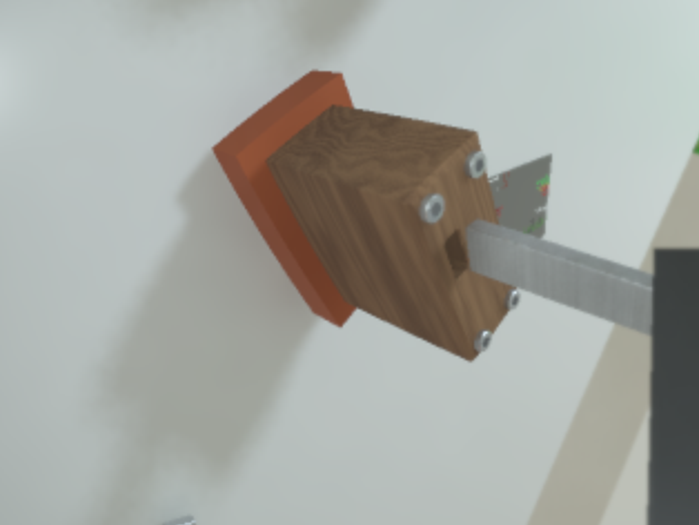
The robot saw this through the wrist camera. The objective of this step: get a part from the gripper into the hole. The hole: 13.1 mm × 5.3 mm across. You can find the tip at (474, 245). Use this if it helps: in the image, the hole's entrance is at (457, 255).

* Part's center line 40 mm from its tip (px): (622, 295)
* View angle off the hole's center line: 55.5 degrees
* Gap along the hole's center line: 3.7 mm
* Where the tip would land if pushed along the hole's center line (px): (463, 241)

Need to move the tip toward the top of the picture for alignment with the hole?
No

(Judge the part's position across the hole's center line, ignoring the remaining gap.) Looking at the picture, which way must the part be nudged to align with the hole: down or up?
Down

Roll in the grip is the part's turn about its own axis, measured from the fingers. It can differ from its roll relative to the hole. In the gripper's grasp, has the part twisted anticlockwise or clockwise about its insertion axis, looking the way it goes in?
Clockwise

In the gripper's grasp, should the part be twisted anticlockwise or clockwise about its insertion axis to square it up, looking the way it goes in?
Anticlockwise
